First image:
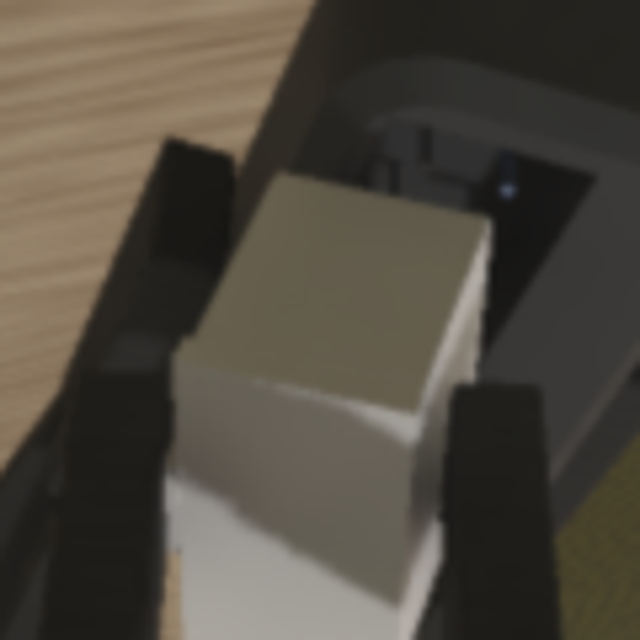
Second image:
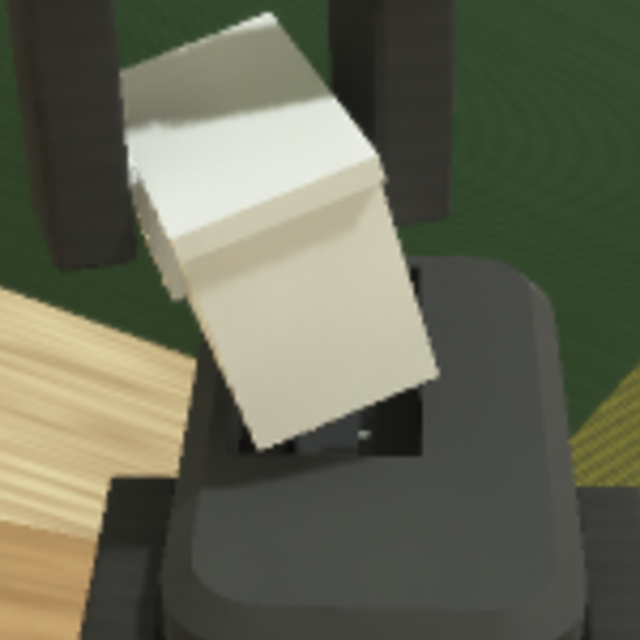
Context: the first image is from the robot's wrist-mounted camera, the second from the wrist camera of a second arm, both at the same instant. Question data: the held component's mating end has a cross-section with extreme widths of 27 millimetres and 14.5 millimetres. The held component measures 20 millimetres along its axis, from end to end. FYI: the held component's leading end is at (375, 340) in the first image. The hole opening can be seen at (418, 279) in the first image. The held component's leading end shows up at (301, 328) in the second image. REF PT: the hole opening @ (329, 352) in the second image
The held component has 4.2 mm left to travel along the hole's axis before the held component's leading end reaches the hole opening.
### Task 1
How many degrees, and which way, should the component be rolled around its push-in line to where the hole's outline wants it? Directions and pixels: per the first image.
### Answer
19° clockwise.
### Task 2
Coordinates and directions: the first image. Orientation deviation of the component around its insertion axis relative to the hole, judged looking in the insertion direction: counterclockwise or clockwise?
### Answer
counterclockwise
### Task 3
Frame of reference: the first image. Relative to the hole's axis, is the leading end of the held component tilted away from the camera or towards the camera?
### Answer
Away
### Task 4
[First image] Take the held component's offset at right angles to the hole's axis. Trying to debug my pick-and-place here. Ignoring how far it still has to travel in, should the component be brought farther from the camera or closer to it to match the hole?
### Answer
Closer
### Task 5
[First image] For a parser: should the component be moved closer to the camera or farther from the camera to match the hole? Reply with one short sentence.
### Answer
It should be moved closer to the camera.
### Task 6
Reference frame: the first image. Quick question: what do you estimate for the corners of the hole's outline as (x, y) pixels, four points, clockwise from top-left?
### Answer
(388, 114), (599, 175), (444, 421), (255, 373)
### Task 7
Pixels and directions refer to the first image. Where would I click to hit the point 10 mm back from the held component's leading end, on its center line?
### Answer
(334, 439)
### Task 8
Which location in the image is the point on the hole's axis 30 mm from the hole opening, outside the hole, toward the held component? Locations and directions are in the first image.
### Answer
(419, 634)
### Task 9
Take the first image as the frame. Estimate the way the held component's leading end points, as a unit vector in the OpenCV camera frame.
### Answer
[0.28, -0.67, 0.69]
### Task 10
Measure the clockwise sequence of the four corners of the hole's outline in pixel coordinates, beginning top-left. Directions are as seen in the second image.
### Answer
(250, 262), (419, 266), (422, 457), (224, 453)
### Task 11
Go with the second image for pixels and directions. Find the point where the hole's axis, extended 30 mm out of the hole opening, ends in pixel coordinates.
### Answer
(329, 8)
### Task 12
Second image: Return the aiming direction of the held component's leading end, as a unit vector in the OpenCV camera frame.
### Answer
[0.26, 0.74, 0.62]
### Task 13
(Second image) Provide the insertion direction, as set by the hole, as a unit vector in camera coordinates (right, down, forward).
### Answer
[-0.02, 0.78, 0.62]
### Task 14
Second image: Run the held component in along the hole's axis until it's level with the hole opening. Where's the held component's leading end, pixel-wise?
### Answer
(302, 370)
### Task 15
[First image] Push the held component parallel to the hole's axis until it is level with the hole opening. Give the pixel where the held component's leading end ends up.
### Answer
(376, 296)
